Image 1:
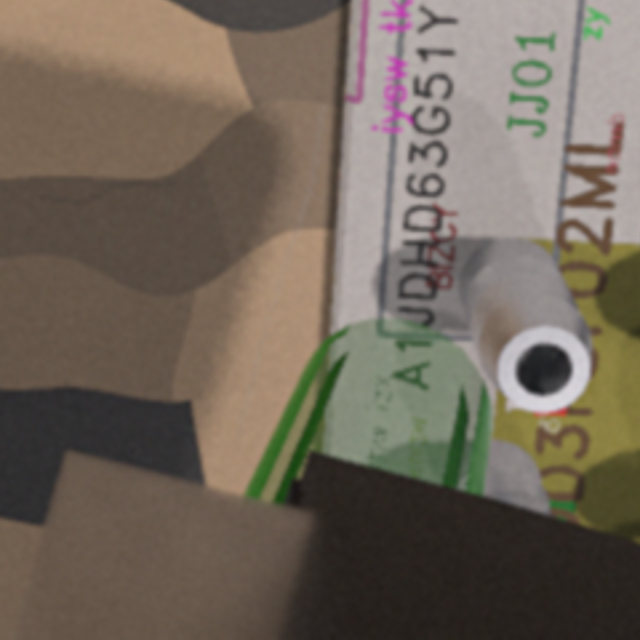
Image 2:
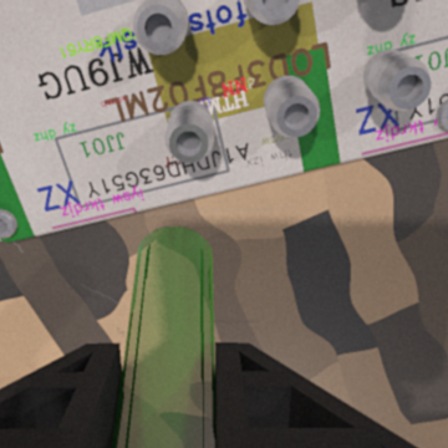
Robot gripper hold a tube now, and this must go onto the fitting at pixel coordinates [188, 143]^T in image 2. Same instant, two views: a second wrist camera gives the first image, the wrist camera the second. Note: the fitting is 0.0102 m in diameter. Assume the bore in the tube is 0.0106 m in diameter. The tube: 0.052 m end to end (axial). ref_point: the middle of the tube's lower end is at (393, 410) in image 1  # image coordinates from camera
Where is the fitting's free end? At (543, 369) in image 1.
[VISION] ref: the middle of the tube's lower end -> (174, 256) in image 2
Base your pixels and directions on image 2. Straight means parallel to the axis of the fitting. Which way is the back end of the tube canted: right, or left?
It's canted right.

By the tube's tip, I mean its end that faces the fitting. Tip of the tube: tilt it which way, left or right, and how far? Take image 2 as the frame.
2° to the right

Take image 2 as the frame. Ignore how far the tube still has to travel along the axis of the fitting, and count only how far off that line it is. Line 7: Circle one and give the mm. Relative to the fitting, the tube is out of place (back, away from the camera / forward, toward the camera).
Back, away from the camera, 16 mm

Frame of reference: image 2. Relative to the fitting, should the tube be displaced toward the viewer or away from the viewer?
Toward the viewer

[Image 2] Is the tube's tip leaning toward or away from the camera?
It's leaning toward the camera.

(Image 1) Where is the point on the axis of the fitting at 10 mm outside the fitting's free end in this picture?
(569, 431)

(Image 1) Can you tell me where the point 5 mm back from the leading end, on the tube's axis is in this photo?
(383, 443)

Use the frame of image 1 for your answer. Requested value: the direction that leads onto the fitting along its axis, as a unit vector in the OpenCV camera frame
[-0.01, -0.20, 0.98]

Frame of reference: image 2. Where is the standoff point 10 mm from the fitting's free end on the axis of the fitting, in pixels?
(187, 157)

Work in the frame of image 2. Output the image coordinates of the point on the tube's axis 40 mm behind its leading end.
(165, 436)

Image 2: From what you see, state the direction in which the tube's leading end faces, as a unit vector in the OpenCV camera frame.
[0.00, -0.66, 0.75]

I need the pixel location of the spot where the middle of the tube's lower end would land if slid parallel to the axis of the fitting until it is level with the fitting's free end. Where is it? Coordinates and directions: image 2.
(179, 218)

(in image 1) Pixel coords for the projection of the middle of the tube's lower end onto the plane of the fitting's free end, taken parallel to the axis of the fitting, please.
(374, 296)

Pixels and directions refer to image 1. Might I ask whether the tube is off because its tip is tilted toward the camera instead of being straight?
No

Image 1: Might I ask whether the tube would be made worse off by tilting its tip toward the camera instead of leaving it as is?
No

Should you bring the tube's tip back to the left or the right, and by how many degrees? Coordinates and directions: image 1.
The left, 11°

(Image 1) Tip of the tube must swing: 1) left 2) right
1

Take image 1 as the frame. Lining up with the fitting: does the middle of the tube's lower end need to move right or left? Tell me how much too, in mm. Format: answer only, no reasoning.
Right, 12 mm

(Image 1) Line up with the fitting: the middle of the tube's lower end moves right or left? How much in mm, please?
Right, 12 mm
